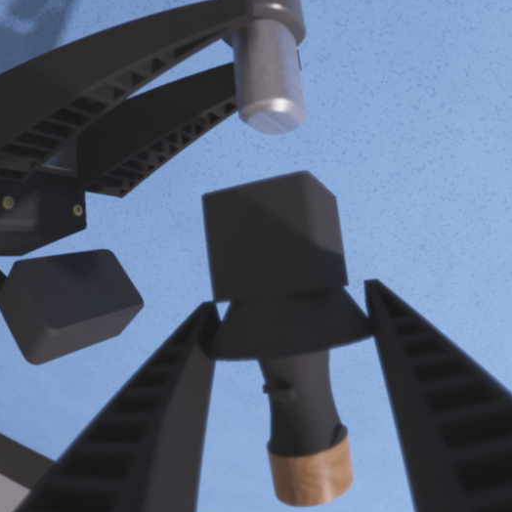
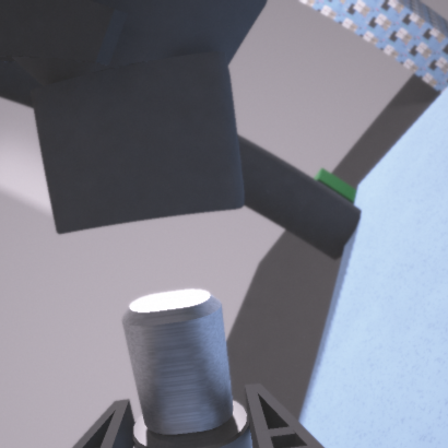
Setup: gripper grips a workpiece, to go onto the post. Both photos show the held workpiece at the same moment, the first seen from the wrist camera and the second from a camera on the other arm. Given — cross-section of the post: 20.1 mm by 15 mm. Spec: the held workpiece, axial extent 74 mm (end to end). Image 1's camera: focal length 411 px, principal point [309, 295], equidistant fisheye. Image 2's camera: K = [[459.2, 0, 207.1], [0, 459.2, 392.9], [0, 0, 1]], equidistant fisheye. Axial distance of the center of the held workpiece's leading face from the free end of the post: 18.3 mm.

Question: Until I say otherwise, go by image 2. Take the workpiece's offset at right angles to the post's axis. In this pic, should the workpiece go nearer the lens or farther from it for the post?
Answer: Farther
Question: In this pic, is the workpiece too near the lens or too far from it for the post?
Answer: Too near
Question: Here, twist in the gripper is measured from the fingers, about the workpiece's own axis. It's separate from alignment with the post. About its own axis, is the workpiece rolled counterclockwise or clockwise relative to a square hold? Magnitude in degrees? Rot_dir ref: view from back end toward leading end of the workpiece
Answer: counterclockwise, 14°
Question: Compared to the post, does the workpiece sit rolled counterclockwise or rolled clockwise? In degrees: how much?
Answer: clockwise, 6°
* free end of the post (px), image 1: [274, 123]
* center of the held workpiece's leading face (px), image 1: [274, 194]
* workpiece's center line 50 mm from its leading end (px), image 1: [301, 396]
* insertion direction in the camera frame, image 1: [-0.13, -0.99, -0.01]
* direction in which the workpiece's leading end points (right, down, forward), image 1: [-0.13, -0.99, -0.01]
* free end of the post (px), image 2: [169, 300]
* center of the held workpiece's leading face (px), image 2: [158, 209]
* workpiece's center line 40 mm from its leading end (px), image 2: [128, 0]
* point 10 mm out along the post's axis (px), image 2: [161, 251]
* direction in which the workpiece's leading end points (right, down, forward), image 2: [0.12, 0.86, 0.49]
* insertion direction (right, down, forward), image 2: [0.12, 0.86, 0.49]
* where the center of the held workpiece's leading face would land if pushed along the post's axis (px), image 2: [173, 304]
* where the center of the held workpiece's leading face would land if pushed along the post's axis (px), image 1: [266, 127]
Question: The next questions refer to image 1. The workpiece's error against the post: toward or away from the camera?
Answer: Away
